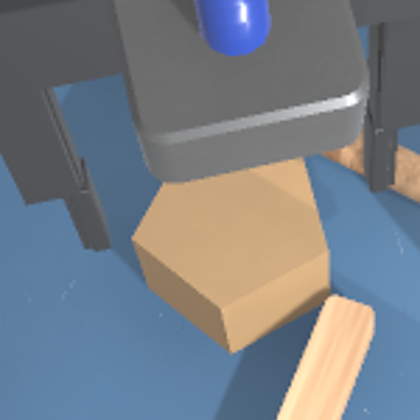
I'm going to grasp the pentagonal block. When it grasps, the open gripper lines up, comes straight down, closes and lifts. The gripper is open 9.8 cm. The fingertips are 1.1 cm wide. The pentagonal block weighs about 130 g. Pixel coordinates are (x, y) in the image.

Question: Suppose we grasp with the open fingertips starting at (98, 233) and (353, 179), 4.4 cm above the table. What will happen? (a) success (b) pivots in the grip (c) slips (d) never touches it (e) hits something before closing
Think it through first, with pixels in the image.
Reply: Way in: clear.
Between the pads: nothing. They close 0.3 cm short of it.
Answer: d
